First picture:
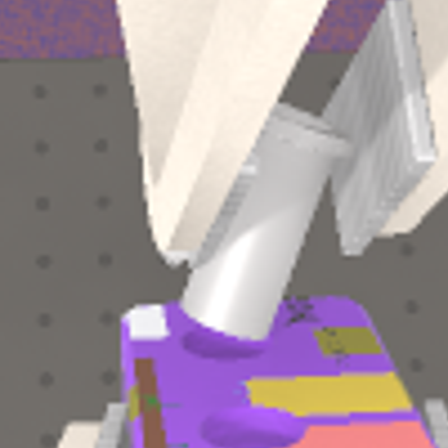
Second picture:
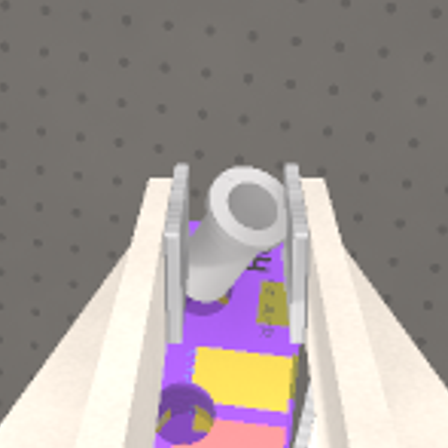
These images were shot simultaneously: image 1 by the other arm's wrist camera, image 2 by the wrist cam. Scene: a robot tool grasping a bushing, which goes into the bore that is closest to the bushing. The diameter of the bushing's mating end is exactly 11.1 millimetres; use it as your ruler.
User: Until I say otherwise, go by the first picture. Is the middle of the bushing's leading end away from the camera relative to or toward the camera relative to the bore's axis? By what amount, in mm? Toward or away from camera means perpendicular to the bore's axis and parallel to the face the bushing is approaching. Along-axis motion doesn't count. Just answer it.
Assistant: away, 1.6 mm
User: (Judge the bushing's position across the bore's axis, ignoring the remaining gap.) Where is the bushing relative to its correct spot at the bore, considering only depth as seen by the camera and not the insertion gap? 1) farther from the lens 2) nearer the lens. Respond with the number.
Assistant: 1
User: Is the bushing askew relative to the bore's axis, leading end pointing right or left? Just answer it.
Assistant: left
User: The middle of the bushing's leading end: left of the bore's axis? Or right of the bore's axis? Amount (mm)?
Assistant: left, 0.4 mm
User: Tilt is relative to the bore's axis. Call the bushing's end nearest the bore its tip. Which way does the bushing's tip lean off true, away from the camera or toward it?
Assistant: Toward
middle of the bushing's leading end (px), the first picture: (224, 319)
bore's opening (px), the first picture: (227, 341)
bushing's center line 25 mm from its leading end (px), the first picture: (296, 122)
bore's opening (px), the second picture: (202, 287)
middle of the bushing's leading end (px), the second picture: (202, 274)
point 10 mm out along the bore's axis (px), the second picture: (200, 262)
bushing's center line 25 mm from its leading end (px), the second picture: (251, 207)
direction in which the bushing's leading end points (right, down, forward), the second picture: [-0.32, 0.49, 0.81]
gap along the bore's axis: 2.1 mm
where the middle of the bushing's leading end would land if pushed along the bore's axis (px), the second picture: (202, 279)
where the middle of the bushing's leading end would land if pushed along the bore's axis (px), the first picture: (224, 336)
